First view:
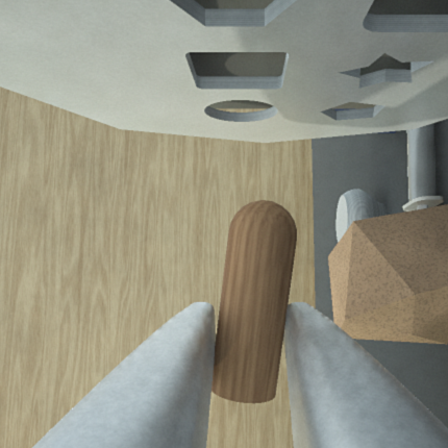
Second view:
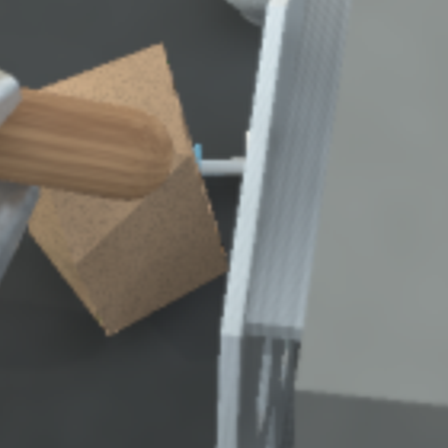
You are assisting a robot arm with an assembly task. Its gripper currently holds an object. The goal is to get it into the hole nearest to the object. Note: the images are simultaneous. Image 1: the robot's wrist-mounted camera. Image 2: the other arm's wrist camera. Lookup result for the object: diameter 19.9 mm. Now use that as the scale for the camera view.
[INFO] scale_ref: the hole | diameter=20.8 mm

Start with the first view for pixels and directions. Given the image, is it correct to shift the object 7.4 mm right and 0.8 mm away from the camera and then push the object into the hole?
No. That move goes the wrong way. Swing the object's rear end 7° right, pivoting on its tip. Move the object 7.4 mm left and 0.8 mm away from the camera. Then push it straight in.
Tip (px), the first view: (267, 201)
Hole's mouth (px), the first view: (241, 111)
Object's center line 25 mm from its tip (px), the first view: (256, 286)
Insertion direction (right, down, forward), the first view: [0.00, -0.99, -0.10]
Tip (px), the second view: (172, 161)
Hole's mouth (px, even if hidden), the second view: (290, 144)
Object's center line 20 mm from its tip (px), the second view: (78, 145)
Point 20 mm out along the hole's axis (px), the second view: (194, 135)
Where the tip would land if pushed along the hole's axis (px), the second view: (290, 172)
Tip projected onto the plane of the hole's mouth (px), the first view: (267, 110)
